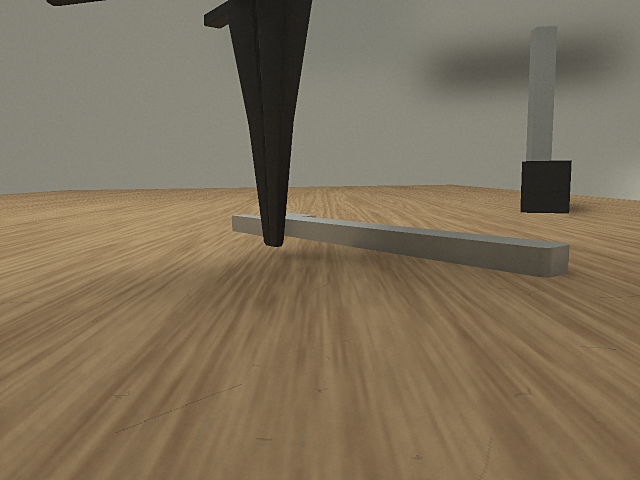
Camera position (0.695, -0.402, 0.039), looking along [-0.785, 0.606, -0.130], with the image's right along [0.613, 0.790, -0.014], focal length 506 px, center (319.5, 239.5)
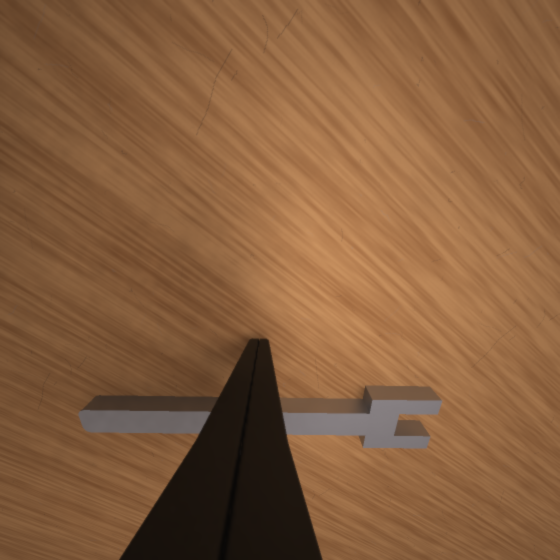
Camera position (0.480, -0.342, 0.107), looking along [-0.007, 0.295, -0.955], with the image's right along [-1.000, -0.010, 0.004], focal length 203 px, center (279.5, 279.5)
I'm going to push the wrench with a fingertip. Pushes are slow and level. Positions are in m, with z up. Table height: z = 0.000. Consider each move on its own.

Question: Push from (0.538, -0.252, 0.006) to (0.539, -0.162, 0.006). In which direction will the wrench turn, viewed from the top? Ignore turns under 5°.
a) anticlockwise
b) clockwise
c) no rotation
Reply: a

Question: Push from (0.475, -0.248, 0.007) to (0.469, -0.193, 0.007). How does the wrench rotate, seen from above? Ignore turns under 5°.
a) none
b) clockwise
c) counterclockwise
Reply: b

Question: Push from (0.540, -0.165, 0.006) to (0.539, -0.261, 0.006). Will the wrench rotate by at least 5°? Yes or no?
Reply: Yes

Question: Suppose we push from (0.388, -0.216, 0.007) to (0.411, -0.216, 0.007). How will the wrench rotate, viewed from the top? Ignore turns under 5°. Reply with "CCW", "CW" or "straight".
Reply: straight

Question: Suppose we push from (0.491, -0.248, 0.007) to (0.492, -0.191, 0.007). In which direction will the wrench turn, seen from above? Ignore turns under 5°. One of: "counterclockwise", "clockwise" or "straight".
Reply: counterclockwise

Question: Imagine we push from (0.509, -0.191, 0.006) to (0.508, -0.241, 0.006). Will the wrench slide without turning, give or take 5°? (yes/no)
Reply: no

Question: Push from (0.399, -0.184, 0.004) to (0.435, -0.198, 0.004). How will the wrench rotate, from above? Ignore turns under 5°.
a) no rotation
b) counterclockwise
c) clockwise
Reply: a
